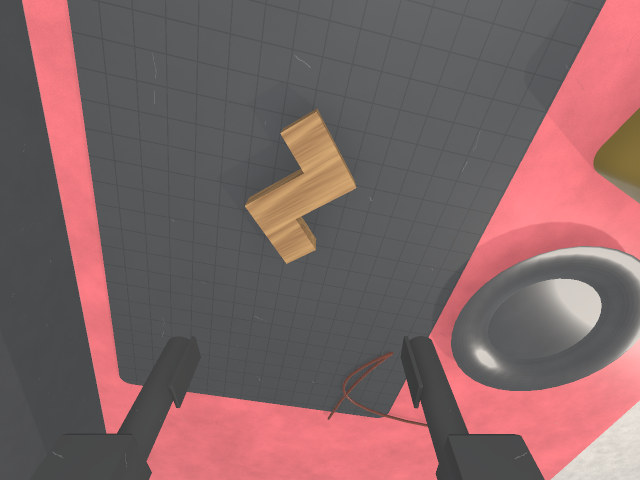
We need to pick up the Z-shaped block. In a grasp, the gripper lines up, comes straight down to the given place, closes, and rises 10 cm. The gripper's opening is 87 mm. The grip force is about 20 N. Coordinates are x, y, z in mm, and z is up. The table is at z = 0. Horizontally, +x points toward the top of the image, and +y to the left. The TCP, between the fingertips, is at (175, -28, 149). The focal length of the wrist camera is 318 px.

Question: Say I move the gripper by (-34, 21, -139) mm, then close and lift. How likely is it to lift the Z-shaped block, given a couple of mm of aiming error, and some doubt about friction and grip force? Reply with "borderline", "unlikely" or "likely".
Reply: likely

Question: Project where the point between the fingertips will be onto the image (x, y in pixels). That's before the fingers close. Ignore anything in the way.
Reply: (286, 249)
